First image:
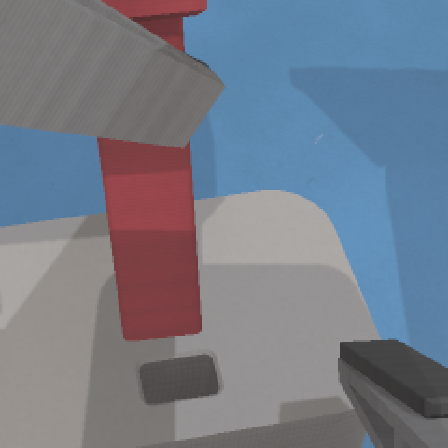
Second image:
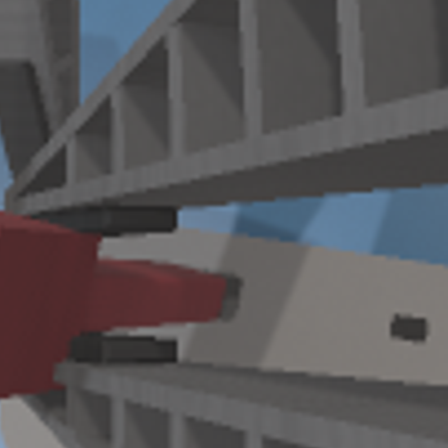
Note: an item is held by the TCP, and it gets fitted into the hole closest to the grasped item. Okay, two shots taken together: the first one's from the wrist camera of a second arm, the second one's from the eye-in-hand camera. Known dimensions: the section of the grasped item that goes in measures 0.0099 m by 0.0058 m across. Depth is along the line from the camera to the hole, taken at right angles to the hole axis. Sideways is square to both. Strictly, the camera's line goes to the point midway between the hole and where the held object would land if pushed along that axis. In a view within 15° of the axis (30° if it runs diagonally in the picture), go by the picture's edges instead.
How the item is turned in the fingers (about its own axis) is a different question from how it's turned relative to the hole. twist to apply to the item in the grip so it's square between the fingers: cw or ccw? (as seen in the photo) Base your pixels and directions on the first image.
ccw

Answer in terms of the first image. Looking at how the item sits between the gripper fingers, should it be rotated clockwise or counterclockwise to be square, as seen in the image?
Counterclockwise

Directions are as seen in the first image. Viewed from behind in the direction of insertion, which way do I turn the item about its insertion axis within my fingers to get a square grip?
Anticlockwise

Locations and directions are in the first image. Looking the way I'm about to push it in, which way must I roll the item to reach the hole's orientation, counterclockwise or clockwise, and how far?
Counterclockwise, 5°.

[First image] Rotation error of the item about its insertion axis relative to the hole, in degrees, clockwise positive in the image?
+5

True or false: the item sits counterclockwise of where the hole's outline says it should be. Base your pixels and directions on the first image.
False.

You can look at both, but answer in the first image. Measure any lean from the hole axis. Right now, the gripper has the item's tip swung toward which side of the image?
Right

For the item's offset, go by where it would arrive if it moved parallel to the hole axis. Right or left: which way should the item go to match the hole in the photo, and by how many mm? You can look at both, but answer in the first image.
Right, 2.4 mm

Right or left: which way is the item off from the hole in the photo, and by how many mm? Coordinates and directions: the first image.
Left, 2.4 mm

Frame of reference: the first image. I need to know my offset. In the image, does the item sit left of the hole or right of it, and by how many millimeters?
Left of it, 2.4 mm

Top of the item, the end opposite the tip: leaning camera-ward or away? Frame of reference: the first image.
Away

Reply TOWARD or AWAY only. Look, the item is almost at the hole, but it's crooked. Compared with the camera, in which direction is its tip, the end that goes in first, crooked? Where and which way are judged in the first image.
TOWARD

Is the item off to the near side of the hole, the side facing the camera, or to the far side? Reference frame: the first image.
far
